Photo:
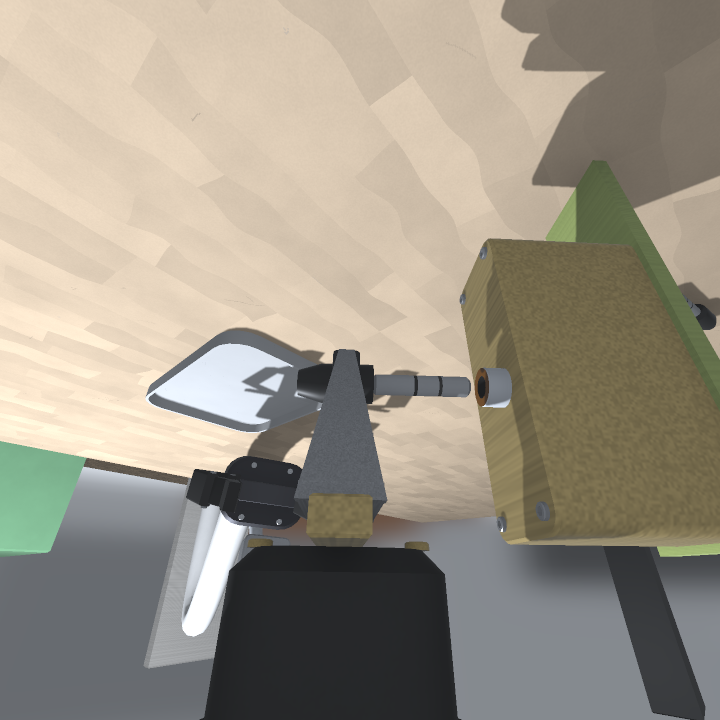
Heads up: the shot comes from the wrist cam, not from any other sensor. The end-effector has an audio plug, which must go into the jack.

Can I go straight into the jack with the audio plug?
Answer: Yes. It's lined up and straight, so slide it straight in.
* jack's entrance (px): [481, 387]
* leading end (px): [468, 387]
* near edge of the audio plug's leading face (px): [471, 387]
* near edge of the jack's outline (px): [485, 387]
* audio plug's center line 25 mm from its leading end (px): [388, 384]
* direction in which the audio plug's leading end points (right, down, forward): [1.00, 0.03, 0.04]
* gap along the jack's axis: 4.1 mm
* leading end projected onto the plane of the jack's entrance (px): [481, 387]
